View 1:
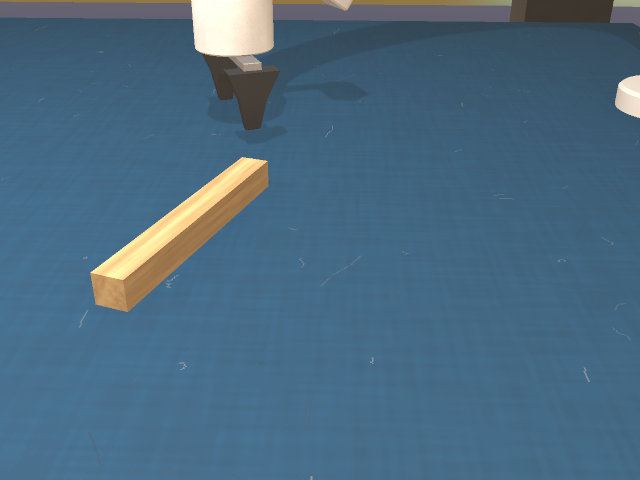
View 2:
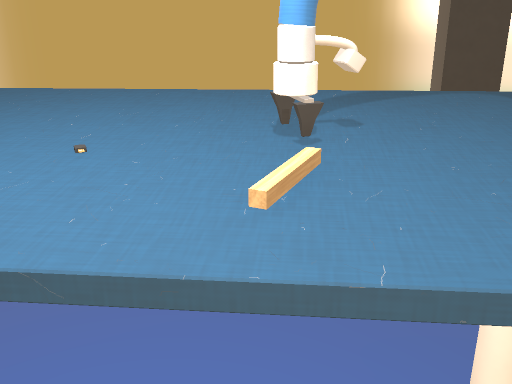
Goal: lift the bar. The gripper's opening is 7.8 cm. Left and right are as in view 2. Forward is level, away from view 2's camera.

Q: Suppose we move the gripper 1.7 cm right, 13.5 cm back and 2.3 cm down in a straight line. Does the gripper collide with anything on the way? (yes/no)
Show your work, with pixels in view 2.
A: Path of the gripper's tip: (294, 129) to (315, 172)
Height above the table: 1.5 cm to -0.8 cm
After 6.6 cm, a finger hits the bar at (312, 147).
Answer: yes
